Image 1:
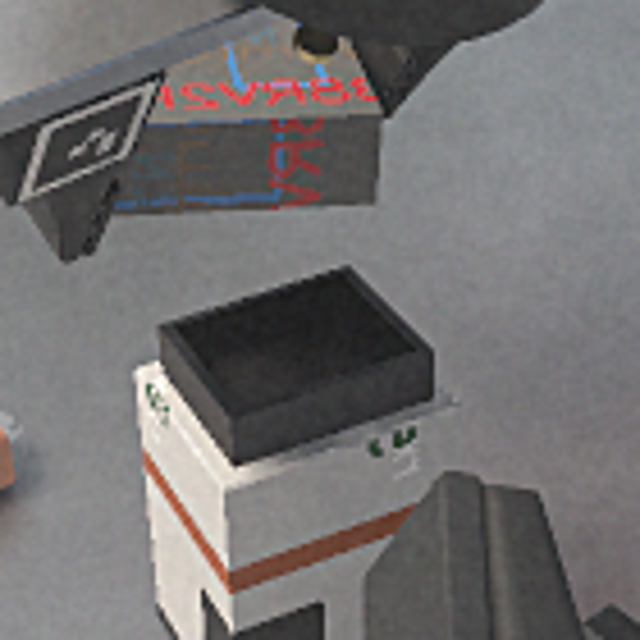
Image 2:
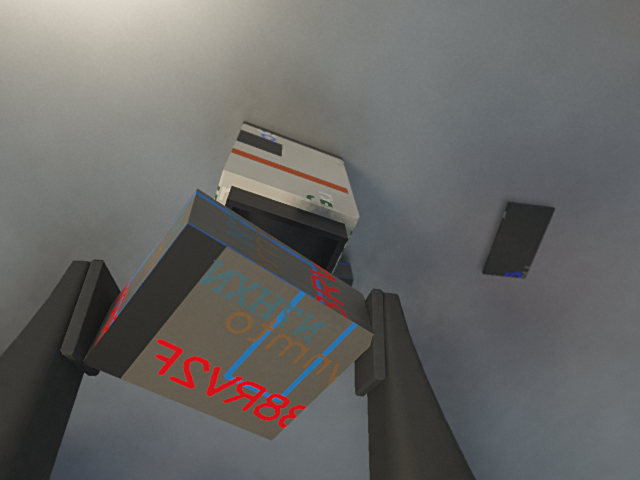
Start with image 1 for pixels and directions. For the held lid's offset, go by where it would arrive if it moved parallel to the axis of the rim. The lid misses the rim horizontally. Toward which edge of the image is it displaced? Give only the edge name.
left

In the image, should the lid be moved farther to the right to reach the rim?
Yes

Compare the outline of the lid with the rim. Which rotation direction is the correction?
Counterclockwise

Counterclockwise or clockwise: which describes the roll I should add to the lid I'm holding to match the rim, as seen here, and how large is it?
Counterclockwise, 18°.

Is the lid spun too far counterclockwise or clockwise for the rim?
Clockwise

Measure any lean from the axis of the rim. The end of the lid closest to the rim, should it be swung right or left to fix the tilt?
It should be swung right.

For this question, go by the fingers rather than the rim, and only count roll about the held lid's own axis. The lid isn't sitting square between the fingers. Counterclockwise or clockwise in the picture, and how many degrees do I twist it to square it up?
Counterclockwise, 31°

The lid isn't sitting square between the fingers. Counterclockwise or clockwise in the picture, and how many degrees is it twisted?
Clockwise, 31°

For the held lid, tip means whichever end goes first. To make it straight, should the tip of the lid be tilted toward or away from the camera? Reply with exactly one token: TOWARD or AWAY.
AWAY

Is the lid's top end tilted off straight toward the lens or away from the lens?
Away from the lens, 3 degrees.

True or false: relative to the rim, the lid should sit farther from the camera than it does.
False
